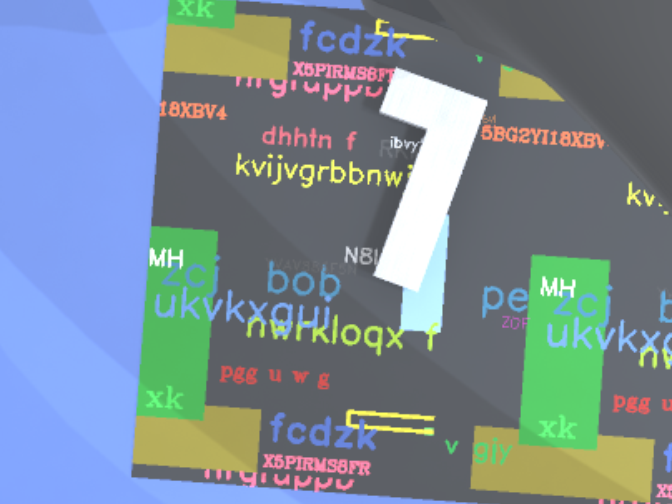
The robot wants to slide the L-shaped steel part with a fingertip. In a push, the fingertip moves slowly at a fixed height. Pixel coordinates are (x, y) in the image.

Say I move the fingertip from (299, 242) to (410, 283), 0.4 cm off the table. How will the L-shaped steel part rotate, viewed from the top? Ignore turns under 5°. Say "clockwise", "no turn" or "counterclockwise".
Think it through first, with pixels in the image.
In the image, it goes mostly right.
The center of mass is at (426, 170).
The push's line passes below the center of mass.
Pushing right, below the center of mass, turns it counterclockwise.
Answer: counterclockwise
